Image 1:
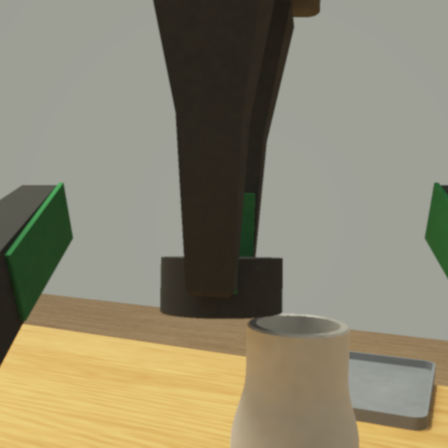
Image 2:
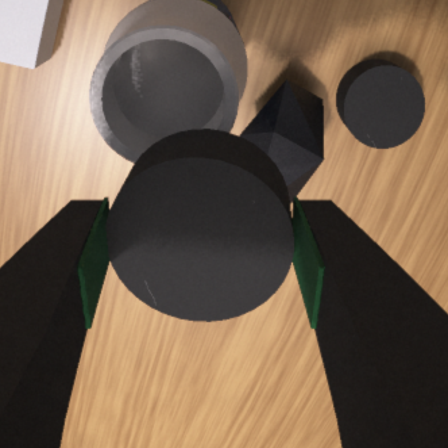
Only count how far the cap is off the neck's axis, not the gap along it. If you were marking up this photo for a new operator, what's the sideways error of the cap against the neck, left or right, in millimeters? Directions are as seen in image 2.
Right, 13.2 mm

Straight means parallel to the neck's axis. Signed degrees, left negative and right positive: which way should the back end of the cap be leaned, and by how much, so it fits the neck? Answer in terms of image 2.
+4°

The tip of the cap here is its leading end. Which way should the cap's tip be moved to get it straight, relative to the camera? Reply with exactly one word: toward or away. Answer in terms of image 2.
away

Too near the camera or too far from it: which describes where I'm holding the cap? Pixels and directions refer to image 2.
Too far from it.
